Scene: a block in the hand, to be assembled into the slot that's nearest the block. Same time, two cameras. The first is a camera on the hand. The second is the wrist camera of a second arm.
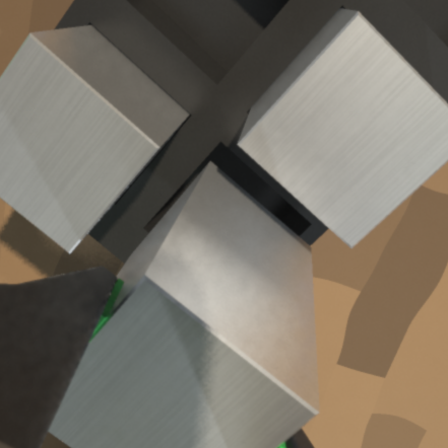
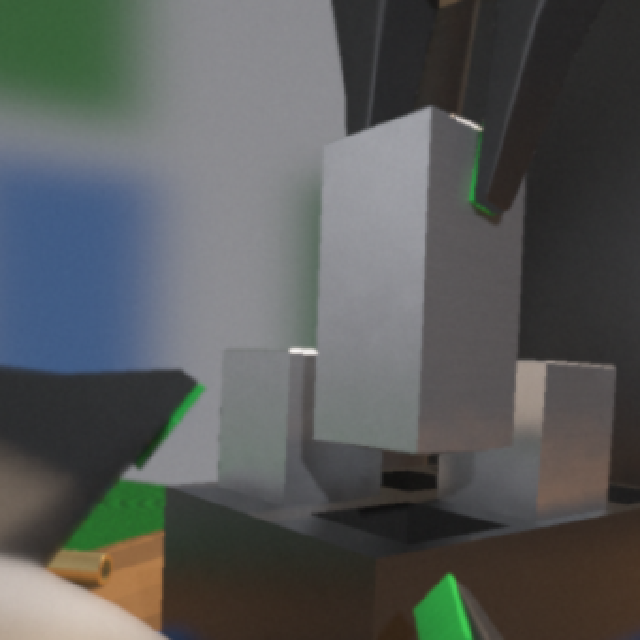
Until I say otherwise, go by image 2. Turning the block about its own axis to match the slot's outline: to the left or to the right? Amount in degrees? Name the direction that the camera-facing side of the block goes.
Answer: 2 degrees left
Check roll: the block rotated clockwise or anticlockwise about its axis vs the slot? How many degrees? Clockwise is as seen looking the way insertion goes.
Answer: 2 degrees anticlockwise
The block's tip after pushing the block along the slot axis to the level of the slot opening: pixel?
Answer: (408, 520)
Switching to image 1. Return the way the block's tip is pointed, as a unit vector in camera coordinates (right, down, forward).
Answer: [0.12, -0.41, 0.91]
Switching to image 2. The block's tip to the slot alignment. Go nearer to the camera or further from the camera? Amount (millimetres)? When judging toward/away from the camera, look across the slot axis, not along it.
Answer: 0.2 mm further
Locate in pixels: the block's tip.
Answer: (412, 444)
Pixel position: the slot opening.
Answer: (408, 519)
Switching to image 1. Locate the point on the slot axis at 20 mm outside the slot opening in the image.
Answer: (219, 247)
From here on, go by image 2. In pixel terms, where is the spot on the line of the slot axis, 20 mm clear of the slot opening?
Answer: (412, 450)
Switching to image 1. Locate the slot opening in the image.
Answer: (226, 226)
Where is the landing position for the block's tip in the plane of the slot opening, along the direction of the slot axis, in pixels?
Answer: (226, 226)
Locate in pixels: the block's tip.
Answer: (219, 250)
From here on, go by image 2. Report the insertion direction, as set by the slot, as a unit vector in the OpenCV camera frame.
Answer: [-0.05, 1.00, 0.06]
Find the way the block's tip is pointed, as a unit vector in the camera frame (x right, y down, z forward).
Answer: [-0.04, 1.00, 0.05]
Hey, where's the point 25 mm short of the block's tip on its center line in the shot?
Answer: (416, 356)
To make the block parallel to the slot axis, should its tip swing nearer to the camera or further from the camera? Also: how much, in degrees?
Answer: 1 degree further
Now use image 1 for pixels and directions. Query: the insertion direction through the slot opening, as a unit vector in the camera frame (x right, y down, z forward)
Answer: [0.11, -0.42, 0.90]
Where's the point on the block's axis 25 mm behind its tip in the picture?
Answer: (208, 283)
